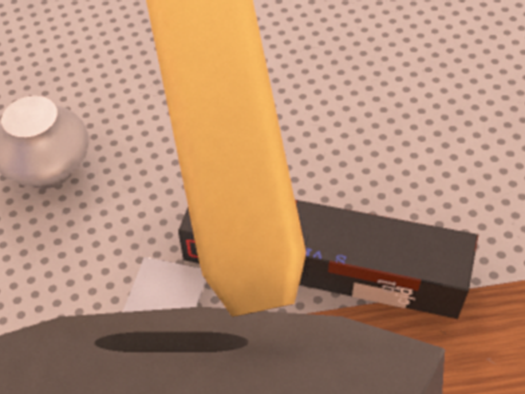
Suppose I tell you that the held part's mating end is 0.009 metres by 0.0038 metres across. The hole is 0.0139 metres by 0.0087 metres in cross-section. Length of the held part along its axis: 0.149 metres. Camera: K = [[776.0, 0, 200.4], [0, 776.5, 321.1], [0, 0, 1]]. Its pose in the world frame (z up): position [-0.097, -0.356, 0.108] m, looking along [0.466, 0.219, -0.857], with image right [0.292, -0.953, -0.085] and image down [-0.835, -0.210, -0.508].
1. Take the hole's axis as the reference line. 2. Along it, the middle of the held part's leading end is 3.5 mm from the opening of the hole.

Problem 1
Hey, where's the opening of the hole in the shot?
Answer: [171, 341]

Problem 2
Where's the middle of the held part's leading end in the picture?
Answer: [263, 310]

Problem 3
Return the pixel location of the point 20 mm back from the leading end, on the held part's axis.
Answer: [215, 81]

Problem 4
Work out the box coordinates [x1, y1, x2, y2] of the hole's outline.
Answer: [94, 331, 248, 352]

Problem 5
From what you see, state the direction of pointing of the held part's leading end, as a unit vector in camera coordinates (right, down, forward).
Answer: [0.20, 0.98, -0.03]

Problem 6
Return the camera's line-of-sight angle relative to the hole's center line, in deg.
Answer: 78°

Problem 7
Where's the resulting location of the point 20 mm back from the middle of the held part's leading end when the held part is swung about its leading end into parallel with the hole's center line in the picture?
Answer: [266, 63]

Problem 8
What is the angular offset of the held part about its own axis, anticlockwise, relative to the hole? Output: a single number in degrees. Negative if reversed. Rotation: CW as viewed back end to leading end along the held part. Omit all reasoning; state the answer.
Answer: -8

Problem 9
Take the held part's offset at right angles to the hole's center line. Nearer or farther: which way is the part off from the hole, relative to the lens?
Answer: Nearer

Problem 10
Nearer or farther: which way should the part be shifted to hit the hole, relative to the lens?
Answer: Farther

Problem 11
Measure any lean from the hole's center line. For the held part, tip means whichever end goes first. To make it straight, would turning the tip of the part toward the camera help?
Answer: No

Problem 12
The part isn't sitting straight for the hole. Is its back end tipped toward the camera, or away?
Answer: Away

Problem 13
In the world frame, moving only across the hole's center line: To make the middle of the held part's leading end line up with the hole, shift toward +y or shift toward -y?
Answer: +y

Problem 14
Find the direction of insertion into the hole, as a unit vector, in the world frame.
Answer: [-0.73, -0.16, -0.66]

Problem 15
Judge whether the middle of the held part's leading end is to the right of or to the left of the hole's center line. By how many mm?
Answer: Right, 8.0 mm

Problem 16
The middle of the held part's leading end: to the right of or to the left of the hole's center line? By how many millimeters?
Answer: Right, 8.0 mm

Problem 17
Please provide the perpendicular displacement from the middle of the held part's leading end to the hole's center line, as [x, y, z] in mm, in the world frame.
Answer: [-0.1, 8.4, -2.0]

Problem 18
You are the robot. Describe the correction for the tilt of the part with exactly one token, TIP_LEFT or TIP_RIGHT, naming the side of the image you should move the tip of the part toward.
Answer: TIP_LEFT

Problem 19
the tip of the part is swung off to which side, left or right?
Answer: right

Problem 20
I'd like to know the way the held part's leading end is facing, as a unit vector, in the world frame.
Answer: [-0.77, -0.40, -0.49]
